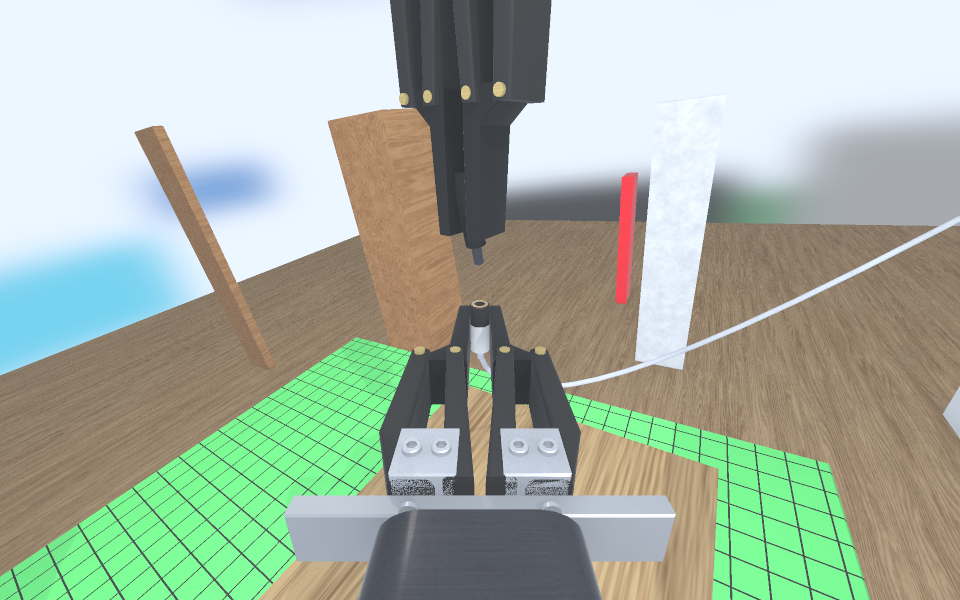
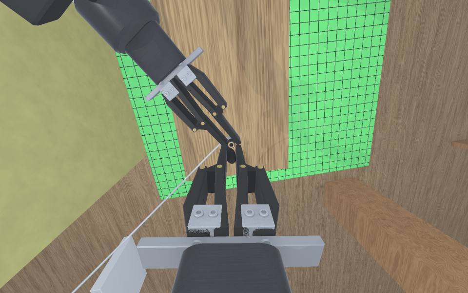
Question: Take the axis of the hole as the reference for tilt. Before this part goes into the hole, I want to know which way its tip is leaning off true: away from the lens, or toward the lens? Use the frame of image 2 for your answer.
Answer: Away from the lens
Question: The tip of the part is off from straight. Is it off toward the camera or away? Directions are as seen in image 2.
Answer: away
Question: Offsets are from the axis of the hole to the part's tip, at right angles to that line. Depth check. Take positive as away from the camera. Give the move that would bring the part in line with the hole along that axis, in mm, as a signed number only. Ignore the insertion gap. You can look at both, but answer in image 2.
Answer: +1.2
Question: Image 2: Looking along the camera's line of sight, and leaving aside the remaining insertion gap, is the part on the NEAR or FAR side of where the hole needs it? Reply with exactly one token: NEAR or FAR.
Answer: NEAR
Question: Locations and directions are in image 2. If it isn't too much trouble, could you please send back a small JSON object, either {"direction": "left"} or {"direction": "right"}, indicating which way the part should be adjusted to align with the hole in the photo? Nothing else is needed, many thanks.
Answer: {"direction": "right"}
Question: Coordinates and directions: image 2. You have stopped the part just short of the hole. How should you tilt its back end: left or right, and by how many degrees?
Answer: Left, 1.8°
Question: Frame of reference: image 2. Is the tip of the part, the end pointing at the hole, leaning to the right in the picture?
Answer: No
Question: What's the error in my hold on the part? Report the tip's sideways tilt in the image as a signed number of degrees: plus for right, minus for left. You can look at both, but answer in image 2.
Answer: -1.8°
